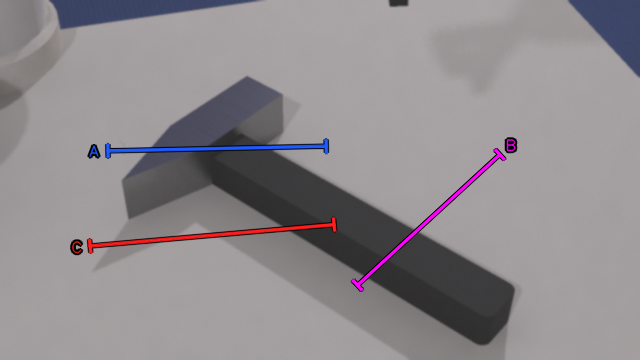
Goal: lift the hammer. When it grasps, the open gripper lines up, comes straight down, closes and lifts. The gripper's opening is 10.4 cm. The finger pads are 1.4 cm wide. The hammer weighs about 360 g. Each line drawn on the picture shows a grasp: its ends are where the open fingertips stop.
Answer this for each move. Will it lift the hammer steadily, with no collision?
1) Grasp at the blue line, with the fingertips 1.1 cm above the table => Yes.
